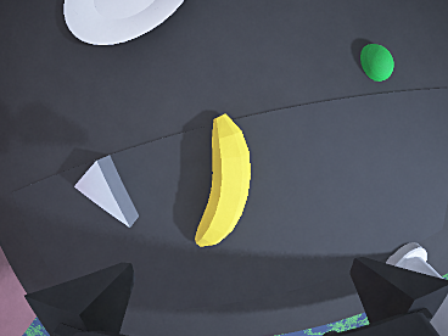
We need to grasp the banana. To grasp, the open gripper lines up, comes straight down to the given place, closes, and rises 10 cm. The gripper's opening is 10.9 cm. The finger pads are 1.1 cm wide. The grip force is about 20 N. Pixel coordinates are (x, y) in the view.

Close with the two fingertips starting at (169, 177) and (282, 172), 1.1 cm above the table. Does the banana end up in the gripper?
Yes.
